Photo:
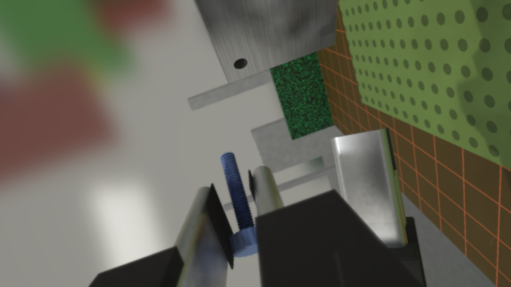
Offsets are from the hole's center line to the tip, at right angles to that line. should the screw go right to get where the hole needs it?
yes

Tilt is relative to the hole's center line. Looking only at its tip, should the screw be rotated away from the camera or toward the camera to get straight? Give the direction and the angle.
Toward the camera, 3.7°

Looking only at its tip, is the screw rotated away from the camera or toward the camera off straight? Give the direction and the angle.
Away from the camera, 3.7°

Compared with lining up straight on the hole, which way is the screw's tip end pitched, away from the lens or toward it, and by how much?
Away from the lens, 3.7°
